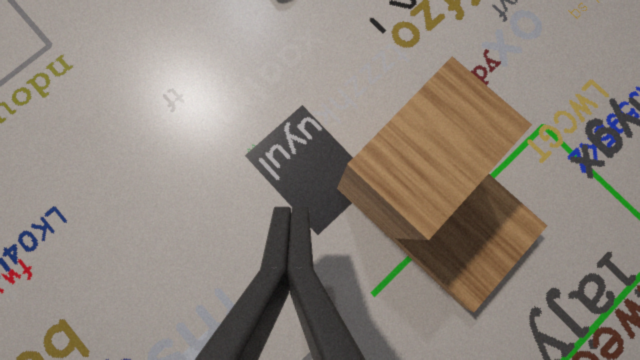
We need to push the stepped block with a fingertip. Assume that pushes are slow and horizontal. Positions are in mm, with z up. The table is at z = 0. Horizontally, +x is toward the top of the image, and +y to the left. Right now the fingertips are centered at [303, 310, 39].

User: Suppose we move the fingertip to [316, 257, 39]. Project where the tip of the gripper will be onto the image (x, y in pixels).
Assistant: [426, 187]

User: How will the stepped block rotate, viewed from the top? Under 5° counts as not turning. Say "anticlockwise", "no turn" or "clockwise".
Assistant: no turn

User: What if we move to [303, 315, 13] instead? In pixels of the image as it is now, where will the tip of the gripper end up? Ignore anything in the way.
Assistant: [285, 223]

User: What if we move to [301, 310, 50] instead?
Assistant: [289, 226]

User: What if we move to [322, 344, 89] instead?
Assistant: [147, 140]
